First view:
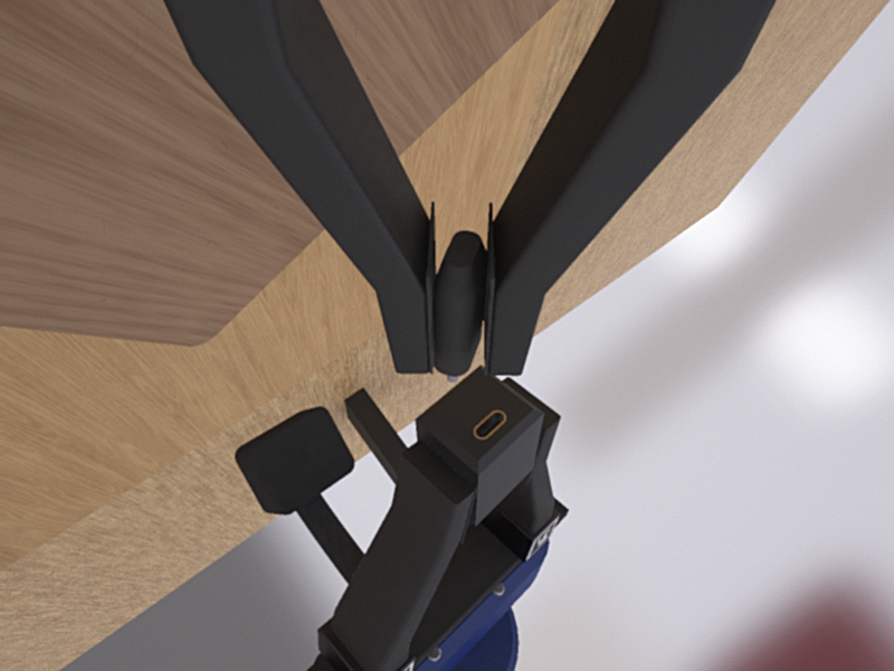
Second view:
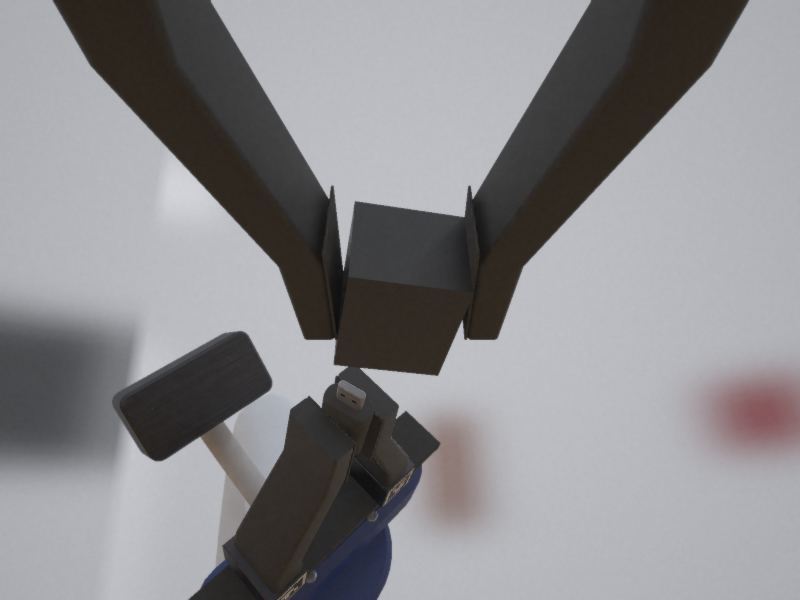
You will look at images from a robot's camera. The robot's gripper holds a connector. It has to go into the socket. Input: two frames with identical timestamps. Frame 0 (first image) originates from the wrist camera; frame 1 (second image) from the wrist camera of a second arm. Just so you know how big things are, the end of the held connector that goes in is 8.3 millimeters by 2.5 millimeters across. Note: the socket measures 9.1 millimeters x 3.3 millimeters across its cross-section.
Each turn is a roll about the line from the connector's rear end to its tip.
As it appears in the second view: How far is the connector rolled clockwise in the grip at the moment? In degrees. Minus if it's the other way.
-16.7
